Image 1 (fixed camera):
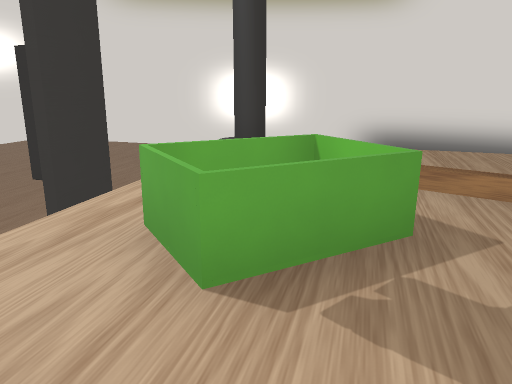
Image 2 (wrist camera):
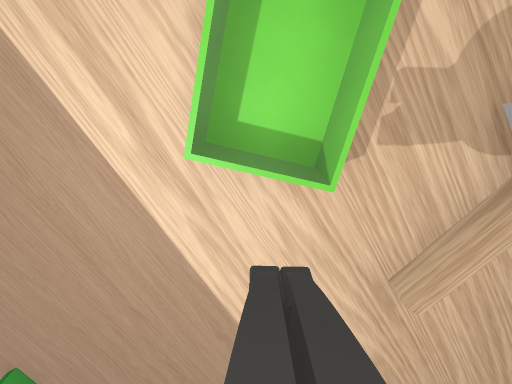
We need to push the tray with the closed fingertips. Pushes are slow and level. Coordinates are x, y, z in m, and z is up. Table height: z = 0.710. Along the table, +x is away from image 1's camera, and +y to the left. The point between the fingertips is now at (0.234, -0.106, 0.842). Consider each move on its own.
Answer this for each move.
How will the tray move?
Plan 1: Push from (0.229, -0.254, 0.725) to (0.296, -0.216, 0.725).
It slides, and turns counterclockwise by about 25° (seen from above).
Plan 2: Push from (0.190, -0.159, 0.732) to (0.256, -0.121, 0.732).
It slides, and turns clockwise by about 35° (seen from above).
